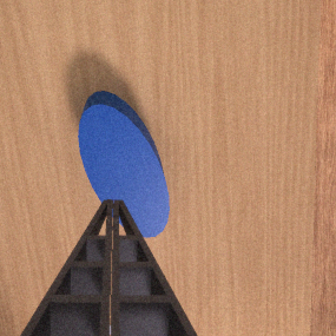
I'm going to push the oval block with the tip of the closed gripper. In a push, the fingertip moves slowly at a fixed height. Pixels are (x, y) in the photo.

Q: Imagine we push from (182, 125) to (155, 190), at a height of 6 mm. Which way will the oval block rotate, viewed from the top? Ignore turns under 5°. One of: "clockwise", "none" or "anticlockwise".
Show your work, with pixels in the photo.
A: In the photo, it goes mostly down.
The center of mass is at (124, 163). Projected to the push's height, it's at (124, 156).
The push's line passes right of the center of mass.
Pushing down, right of the center of mass, turns it clockwise.
Answer: clockwise
